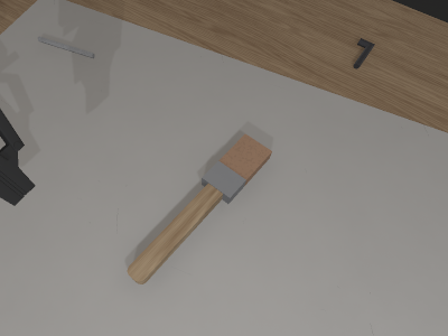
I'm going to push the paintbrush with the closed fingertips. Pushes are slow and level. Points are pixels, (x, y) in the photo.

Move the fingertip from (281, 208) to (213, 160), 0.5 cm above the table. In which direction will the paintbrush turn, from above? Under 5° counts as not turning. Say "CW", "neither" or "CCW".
CCW

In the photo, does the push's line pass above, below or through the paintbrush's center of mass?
Above it

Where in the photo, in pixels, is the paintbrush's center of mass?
(210, 196)

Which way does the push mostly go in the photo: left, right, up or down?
left
